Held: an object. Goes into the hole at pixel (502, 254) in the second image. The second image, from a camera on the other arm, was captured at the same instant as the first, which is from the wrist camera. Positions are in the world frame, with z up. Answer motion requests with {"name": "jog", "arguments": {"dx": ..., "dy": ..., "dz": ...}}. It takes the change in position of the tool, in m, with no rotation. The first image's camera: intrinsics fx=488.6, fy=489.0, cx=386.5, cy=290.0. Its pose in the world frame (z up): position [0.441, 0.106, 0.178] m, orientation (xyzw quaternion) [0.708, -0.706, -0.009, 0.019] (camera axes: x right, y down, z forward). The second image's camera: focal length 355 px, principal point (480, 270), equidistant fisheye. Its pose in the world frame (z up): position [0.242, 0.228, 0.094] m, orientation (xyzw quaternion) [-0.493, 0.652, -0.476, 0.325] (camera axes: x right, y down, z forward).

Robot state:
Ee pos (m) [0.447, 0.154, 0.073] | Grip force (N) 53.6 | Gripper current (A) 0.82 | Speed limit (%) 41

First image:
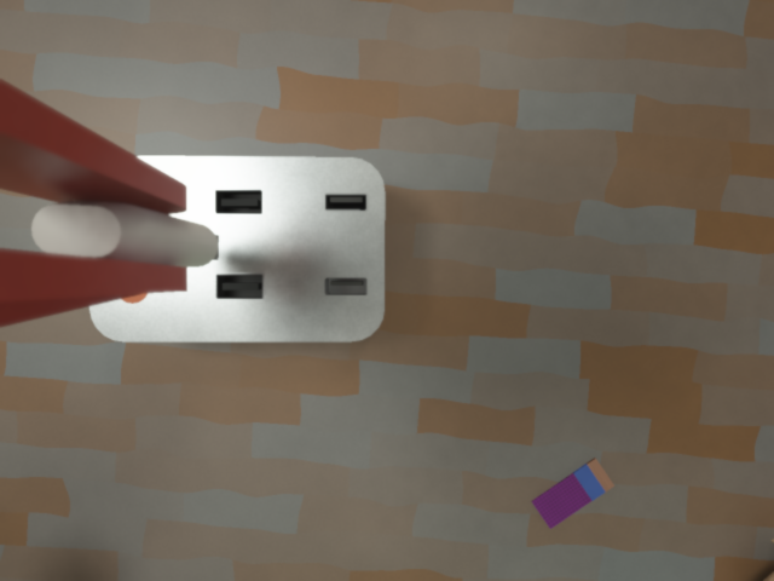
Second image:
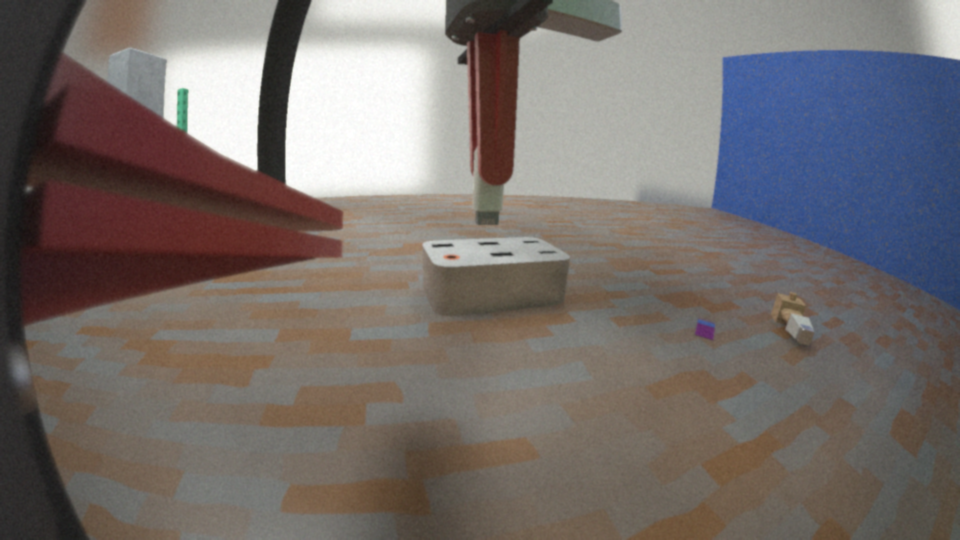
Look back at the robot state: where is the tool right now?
[0.447, 0.154, 0.073]
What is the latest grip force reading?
53.6 N
